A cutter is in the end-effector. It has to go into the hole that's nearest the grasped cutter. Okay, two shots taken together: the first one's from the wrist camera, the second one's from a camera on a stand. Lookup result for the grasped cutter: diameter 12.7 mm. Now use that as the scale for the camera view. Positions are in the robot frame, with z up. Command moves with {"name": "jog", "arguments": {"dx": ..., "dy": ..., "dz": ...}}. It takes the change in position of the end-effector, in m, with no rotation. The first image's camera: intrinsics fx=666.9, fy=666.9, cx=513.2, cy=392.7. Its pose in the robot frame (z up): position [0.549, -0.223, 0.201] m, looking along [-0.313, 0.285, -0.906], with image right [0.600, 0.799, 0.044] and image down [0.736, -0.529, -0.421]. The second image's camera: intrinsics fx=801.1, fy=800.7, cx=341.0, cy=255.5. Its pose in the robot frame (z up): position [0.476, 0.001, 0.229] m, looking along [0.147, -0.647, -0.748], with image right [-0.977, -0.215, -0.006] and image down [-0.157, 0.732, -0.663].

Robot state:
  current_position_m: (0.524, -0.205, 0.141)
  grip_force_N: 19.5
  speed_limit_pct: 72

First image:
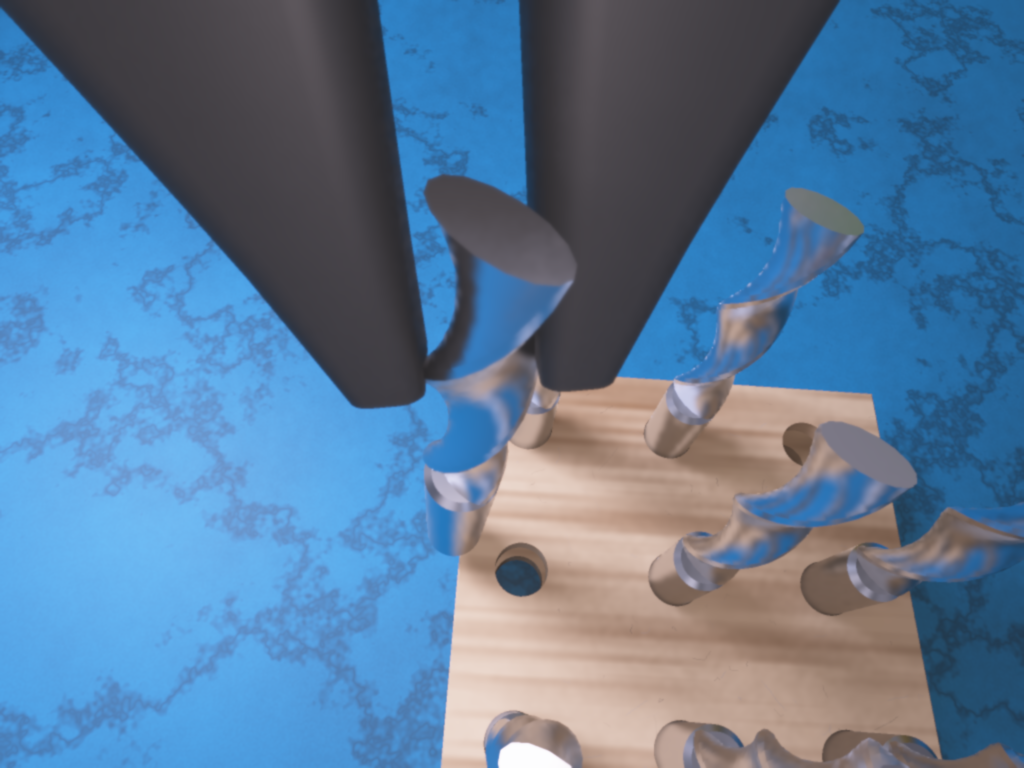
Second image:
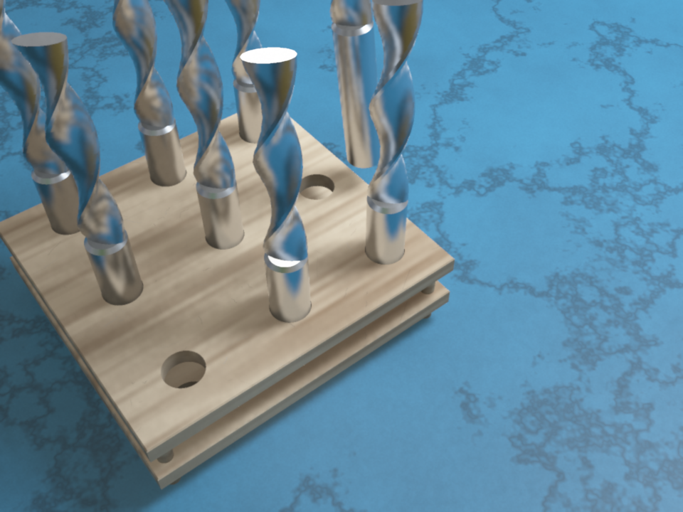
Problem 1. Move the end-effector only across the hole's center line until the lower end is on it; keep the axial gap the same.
{"name": "jog", "arguments": {"dx": 0.016, "dy": 0.009, "dz": 0.000}}
